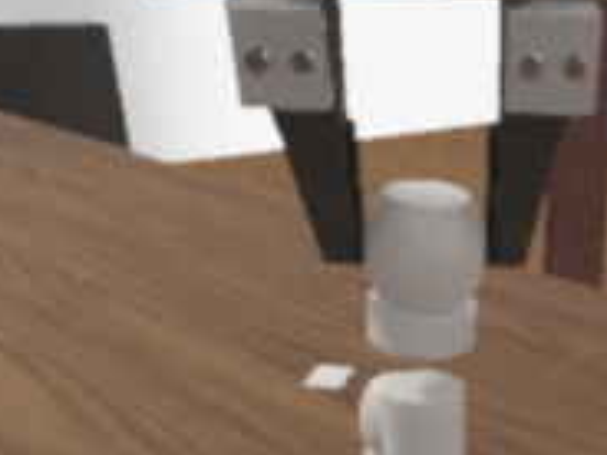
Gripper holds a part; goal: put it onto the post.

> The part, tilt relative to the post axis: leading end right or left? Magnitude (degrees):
Left, 4°

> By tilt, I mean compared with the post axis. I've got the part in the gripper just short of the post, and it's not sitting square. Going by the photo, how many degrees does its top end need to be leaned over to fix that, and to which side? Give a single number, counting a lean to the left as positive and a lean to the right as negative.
4°

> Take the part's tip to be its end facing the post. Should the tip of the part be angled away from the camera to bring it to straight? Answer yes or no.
no

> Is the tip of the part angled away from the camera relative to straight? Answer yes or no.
yes

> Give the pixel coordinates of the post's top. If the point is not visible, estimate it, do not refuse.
(421, 386)

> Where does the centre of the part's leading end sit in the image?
(421, 337)

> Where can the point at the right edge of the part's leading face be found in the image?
(473, 340)

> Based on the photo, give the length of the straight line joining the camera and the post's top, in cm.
23.5 cm

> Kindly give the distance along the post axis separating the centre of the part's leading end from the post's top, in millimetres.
11.5 mm

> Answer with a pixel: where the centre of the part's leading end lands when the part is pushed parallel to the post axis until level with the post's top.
(422, 383)

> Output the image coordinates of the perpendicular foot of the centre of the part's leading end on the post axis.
(420, 340)
